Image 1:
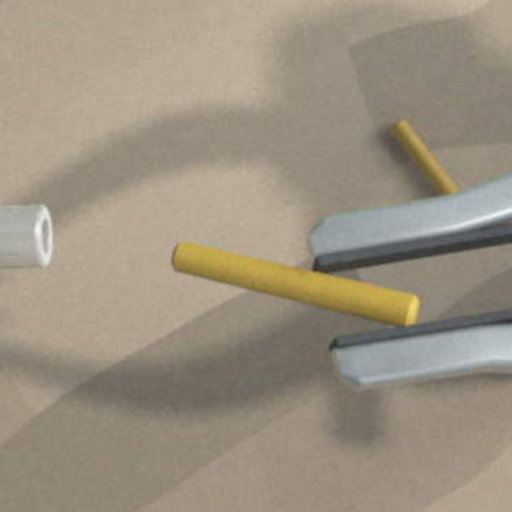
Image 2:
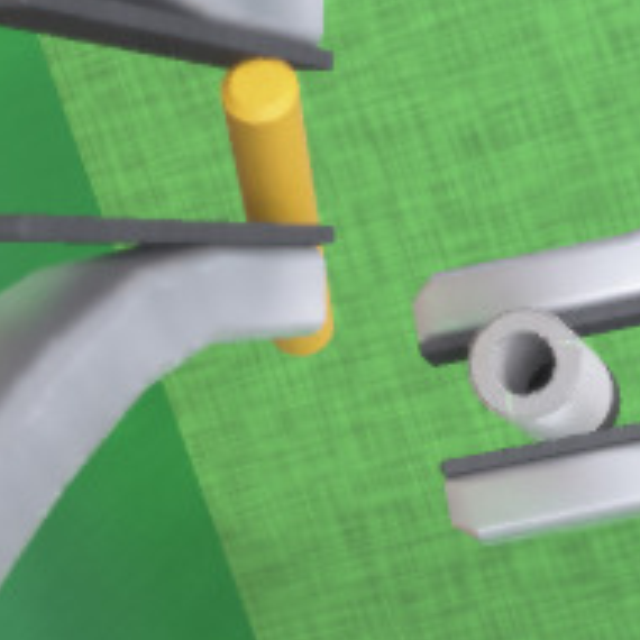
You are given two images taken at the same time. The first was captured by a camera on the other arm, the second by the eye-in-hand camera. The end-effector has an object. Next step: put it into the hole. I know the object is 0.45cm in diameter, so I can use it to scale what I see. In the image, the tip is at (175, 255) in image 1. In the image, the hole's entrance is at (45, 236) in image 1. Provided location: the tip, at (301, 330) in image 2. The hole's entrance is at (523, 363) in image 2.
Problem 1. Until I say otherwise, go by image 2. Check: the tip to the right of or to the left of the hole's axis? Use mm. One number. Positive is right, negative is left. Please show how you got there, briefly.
Tip at (301, 330), hole at (523, 363)
Gap along the axis ≈ 16.1 mm
Pushed straight in, it lands at (356, 363)
Its miss has a component of 166.8 px left
Scale that way ≈ 13.18 px/mm
Offset = 166.8 / 13.18 = 12.7 mm
Answer: -12.7

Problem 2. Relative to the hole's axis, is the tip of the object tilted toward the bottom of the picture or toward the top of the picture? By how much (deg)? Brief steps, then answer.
Tip at (301, 330)
30 mm back along its center line: (262, 108)
If it were straight, that would be at (169, 250)
The difference has a component of 143.6 px toward the top of the picture
At about 16.84 px/mm, that's 143.6 / 16.84 = 8.5 mm
Its back end leans asin(8.5 / 30) = 16° that way, so its tip points toward the bottom of the picture
Answer: 16° down

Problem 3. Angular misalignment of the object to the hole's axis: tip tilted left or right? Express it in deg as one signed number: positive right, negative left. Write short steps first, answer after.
Tip at (301, 330)
30 mm back along its center line: (262, 108)
If it were straight, that would be at (169, 250)
The difference has a component of 83.4 px right
At about 16.58 px/mm, that's 83.4 / 16.58 = 5.0 mm
Its back end leans asin(5.0 / 30) = 10° that way, so its tip points left
Answer: -10

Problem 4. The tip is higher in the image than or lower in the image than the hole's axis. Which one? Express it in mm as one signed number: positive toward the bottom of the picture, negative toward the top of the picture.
-0.4

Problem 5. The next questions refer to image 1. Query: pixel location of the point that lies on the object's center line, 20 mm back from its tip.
(315, 289)

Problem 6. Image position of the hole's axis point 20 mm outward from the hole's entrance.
(195, 232)

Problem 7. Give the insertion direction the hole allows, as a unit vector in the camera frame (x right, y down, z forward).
[-0.96, 0.02, 0.28]

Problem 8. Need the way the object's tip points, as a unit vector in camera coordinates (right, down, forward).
[-0.85, -0.23, 0.48]

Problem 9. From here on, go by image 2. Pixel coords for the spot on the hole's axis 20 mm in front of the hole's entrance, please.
(471, 320)

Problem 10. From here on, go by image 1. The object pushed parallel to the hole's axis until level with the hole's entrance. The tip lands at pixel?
(65, 257)

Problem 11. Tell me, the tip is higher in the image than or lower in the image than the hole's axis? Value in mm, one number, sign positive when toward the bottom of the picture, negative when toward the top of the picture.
+3.1
